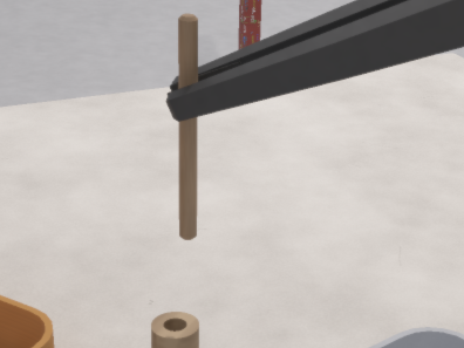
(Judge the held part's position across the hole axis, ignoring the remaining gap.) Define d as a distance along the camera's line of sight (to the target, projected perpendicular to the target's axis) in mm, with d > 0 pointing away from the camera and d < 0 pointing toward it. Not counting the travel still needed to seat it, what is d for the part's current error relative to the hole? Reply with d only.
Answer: 8
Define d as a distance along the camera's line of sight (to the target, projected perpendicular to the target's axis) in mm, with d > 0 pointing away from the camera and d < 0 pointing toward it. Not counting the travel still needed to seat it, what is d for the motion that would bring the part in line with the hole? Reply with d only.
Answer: -8
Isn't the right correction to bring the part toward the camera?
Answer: Yes
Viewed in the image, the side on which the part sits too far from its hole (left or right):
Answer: Right
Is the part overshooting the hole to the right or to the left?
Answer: right
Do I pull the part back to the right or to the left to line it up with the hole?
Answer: left
